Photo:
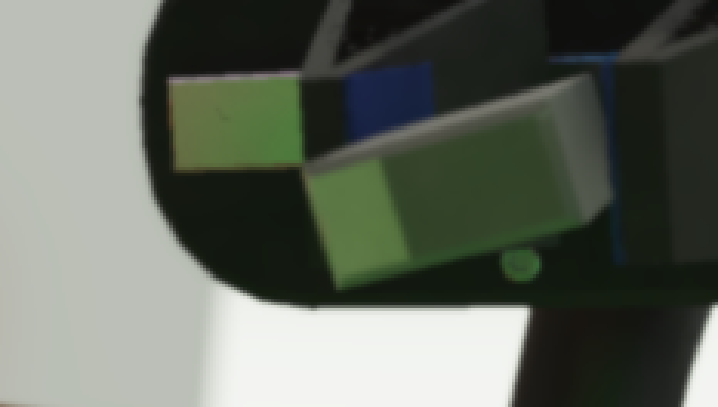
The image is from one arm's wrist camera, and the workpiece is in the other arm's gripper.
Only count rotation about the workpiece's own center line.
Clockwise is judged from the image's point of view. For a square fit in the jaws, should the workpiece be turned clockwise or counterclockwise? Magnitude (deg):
Clockwise, 13 degrees
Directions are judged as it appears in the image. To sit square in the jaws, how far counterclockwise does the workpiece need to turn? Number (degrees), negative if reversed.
-13
